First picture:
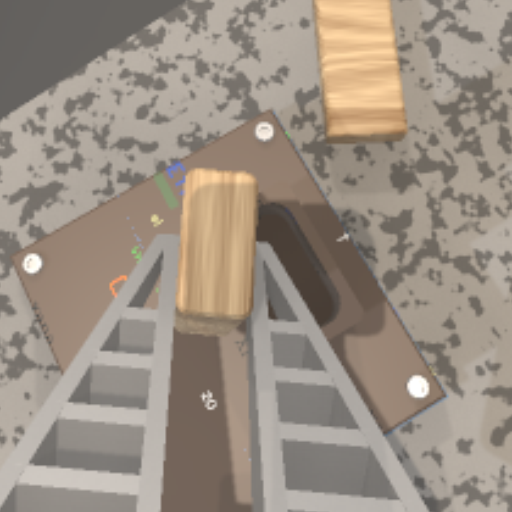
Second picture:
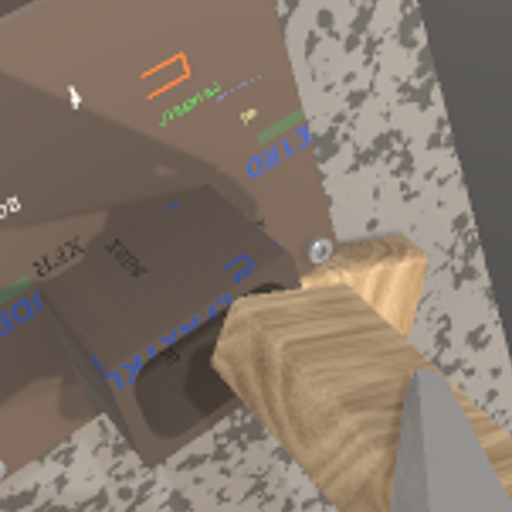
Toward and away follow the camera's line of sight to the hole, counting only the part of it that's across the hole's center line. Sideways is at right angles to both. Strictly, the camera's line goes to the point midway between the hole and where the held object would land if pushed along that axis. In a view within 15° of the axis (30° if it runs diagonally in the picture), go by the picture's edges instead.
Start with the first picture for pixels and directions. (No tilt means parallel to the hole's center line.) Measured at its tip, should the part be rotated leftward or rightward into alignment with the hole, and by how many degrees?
Rightward, 5°
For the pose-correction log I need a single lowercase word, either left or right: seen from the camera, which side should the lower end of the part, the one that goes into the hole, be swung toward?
right
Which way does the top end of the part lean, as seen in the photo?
Right
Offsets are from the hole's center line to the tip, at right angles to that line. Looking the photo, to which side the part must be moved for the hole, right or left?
Right
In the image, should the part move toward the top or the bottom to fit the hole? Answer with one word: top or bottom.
top
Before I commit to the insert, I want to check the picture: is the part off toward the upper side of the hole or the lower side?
It's off toward the lower side in the picture.
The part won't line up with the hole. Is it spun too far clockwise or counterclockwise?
It's spun 33° too far clockwise.
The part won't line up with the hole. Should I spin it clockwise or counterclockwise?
Spin it 33° counterclockwise.
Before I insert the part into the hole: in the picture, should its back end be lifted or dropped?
Dropped
